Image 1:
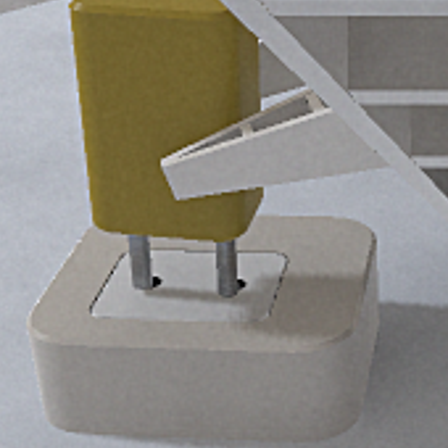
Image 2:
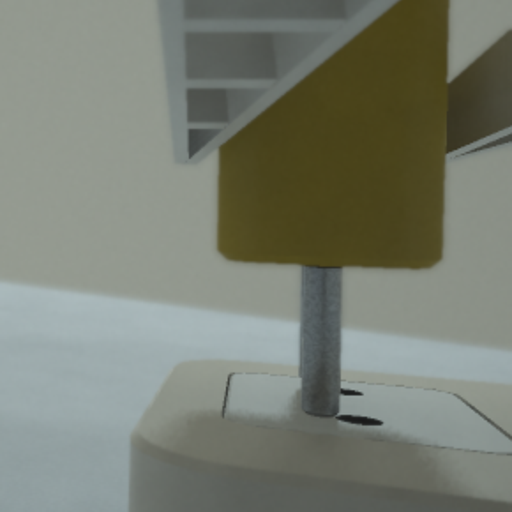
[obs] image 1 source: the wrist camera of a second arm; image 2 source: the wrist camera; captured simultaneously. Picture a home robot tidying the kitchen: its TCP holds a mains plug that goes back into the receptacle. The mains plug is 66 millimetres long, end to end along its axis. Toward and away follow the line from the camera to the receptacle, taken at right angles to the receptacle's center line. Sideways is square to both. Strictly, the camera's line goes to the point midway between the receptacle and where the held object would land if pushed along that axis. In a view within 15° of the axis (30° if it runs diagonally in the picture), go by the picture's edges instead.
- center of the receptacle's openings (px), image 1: x=192, y=283
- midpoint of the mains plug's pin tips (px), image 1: x=185, y=289
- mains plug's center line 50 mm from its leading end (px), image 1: x=170, y=70
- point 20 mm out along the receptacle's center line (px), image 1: x=182, y=201
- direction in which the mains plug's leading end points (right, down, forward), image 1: [-0.03, 0.86, 0.51]
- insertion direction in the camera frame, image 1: [0.02, 0.87, 0.50]
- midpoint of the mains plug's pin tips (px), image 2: x=317, y=396
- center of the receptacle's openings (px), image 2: x=350, y=404
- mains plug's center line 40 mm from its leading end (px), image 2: x=323, y=99
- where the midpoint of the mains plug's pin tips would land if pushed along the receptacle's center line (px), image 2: x=317, y=400
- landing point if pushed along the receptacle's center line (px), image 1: x=185, y=292
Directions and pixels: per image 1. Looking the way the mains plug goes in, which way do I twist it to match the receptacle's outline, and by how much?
Counterclockwise, 2°
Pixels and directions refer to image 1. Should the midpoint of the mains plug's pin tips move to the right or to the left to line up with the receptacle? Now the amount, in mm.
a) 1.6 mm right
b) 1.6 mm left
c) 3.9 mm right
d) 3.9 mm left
a
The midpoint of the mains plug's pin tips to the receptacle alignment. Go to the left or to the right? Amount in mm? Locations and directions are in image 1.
right, 1.6 mm
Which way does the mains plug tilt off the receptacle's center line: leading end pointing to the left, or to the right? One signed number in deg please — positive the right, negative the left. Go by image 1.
-3
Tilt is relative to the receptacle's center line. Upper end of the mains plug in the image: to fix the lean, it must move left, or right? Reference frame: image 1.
left
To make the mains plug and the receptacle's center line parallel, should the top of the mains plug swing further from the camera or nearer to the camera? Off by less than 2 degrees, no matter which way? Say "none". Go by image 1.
none
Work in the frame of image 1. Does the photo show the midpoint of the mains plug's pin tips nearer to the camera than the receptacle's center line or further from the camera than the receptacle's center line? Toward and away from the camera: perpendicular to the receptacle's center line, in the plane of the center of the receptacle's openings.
nearer
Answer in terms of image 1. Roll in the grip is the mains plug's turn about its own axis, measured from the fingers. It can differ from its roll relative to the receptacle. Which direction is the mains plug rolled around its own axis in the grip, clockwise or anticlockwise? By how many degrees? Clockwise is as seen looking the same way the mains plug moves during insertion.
clockwise, 23 degrees
